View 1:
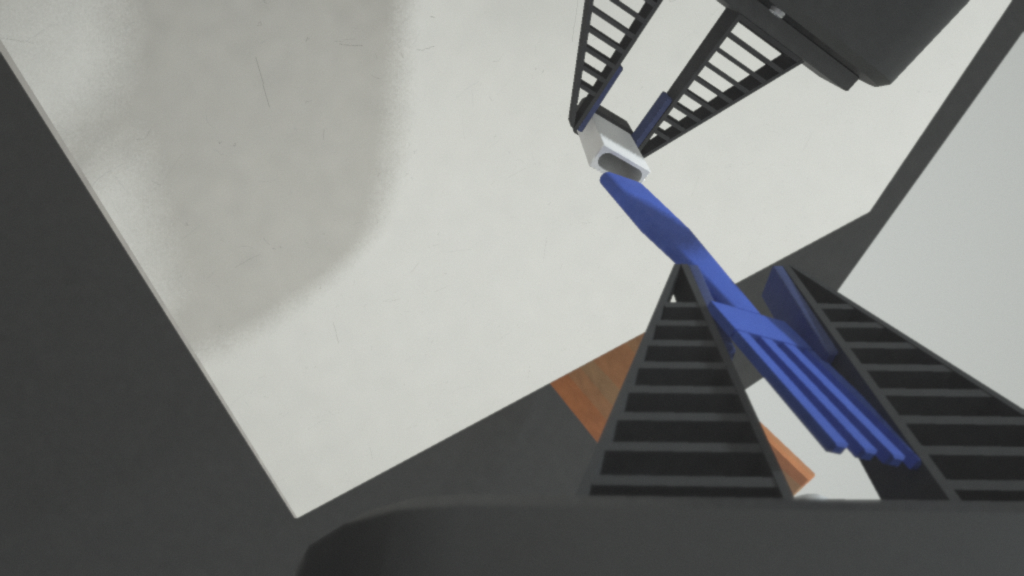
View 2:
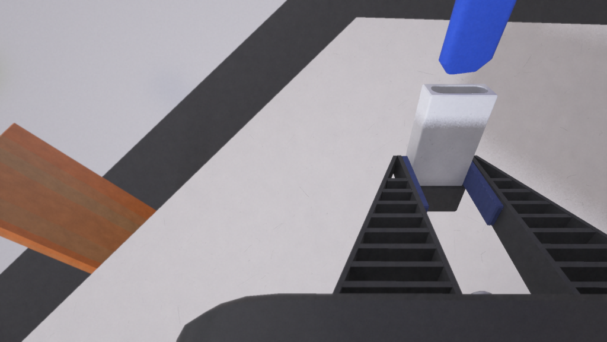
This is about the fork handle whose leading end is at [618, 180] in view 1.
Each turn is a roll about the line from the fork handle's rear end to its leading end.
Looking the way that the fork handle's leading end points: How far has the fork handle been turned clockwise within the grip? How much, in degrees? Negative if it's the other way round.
20
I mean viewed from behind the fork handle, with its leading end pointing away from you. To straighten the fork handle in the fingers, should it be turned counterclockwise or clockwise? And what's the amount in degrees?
Counterclockwise, 20°
